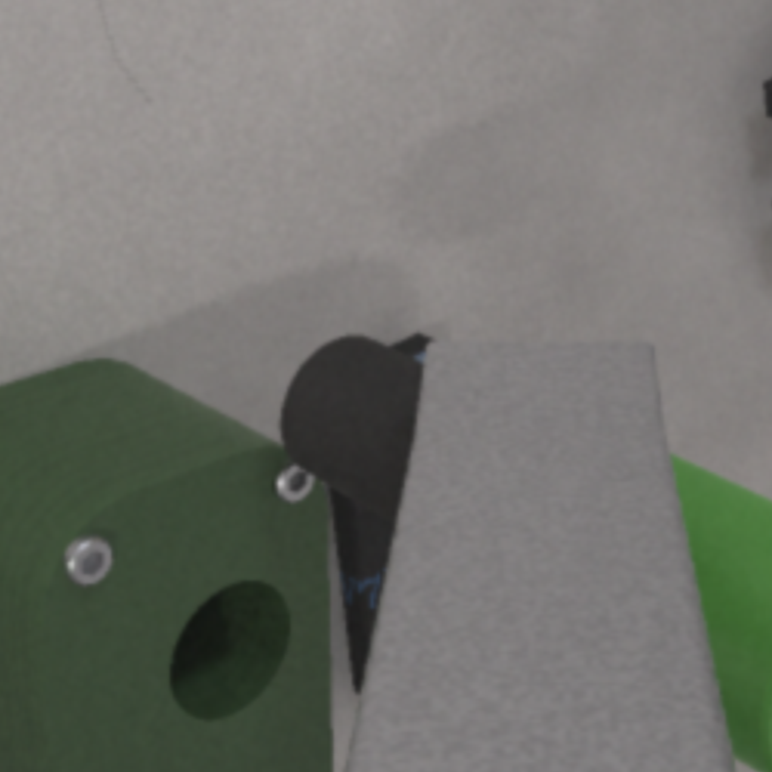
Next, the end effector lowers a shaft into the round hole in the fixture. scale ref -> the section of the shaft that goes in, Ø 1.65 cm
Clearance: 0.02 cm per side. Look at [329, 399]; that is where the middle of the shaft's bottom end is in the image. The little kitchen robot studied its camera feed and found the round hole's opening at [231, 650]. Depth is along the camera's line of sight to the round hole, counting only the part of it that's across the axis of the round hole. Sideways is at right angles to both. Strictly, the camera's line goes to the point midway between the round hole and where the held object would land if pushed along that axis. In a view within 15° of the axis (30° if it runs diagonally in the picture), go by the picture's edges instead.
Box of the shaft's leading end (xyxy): [284, 346, 372, 452]
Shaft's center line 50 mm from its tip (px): [649, 569]
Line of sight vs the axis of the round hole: 45 deg
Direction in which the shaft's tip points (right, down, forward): [-0.68, -0.22, 0.69]
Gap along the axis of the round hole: 4.2 mm
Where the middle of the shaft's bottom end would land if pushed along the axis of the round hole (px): [306, 388]
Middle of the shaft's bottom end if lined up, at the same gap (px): [253, 665]
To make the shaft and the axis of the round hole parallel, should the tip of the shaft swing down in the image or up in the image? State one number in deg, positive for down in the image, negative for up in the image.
1
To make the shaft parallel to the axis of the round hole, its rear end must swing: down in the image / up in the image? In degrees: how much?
Up, 1 deg
